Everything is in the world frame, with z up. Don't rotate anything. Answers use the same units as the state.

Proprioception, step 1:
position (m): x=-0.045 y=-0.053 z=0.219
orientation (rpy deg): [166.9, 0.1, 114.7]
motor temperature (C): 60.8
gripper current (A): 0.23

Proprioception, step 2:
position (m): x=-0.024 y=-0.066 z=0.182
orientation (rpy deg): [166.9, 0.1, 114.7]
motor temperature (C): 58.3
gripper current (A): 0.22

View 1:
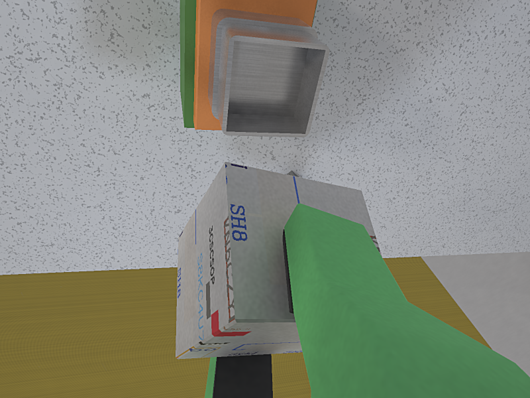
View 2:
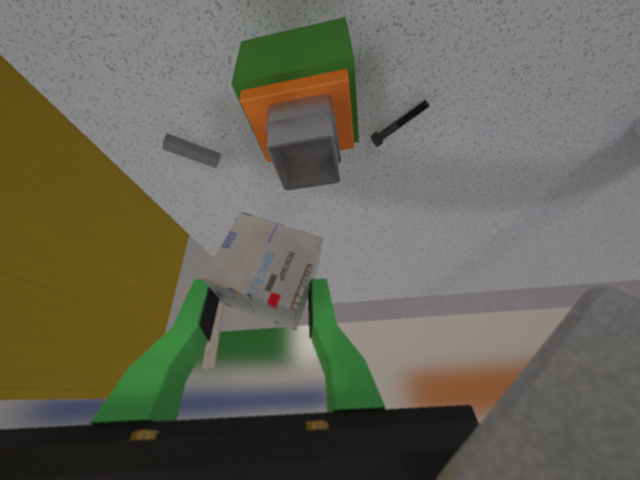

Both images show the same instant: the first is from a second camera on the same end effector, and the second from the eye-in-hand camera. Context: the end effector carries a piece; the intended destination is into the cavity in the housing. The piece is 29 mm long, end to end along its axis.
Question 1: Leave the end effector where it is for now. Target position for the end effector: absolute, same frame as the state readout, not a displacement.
x=-0.024 y=-0.066 z=0.182

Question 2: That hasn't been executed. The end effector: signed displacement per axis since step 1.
x=0.021 y=-0.013 z=-0.037
